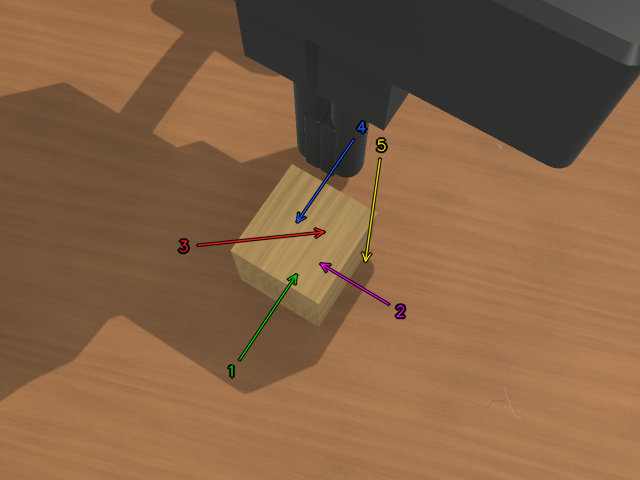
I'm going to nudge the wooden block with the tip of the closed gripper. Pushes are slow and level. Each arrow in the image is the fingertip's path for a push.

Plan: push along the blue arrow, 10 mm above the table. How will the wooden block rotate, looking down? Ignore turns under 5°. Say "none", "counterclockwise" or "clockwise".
counterclockwise

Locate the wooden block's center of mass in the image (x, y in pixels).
(305, 248)
